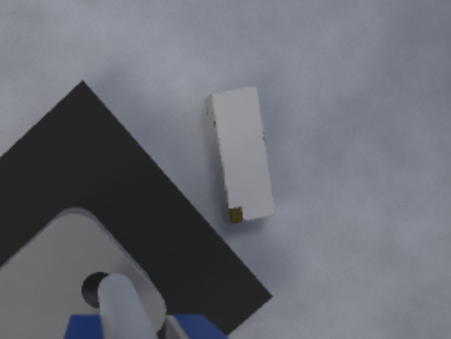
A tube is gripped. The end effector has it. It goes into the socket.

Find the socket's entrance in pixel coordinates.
(99, 290)

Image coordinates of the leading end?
(115, 291)

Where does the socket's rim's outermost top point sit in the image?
(99, 272)

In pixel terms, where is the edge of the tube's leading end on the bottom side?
(115, 309)

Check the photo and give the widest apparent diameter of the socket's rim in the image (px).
37 px

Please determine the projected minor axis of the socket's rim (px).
36 px

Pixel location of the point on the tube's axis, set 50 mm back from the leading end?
(126, 326)

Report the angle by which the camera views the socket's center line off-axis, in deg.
10.6 degrees

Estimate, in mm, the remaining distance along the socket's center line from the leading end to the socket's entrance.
Can't tell exactly from nearly end-on: about 2 to 25 mm. A side view would help.

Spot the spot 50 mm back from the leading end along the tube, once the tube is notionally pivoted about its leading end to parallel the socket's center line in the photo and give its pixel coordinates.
(126, 326)

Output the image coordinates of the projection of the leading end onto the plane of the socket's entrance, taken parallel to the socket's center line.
(115, 288)

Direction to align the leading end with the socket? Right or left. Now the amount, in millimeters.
Left, 5.5 mm

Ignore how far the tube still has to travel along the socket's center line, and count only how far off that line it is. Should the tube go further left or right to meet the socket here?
left

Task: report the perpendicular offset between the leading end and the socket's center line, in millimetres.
5.5 mm
